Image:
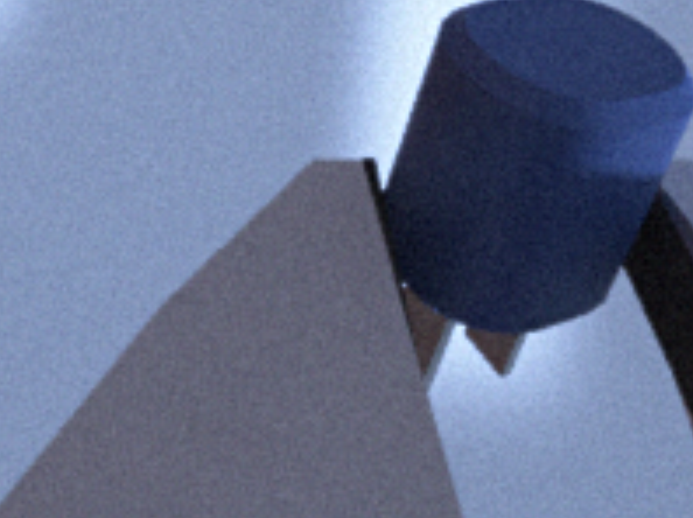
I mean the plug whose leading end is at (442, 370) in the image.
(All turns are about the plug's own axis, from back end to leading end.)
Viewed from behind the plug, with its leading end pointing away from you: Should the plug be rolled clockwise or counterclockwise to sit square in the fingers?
Clockwise
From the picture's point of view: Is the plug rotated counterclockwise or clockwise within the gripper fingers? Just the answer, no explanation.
Counterclockwise
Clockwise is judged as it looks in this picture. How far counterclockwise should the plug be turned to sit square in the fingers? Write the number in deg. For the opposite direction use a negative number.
-29
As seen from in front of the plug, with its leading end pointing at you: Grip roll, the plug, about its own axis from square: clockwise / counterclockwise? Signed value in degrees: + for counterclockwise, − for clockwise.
-29
